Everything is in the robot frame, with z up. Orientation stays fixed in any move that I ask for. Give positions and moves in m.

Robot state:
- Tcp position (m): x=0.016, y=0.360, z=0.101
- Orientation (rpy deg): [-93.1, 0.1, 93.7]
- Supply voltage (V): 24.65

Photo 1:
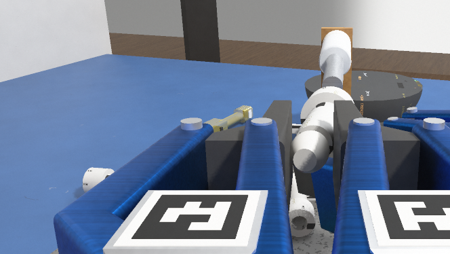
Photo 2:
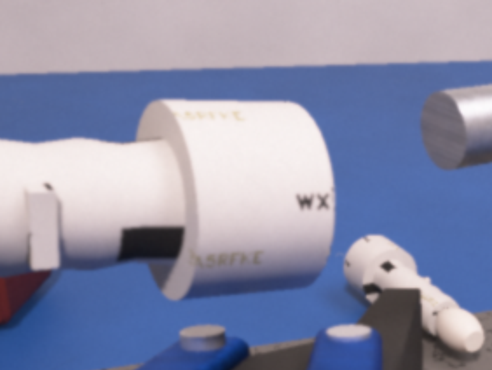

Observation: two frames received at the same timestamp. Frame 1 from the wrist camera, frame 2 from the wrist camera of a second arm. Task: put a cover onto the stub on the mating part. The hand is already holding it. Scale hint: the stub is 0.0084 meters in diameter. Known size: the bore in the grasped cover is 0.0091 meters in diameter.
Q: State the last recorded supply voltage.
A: 24.65 V
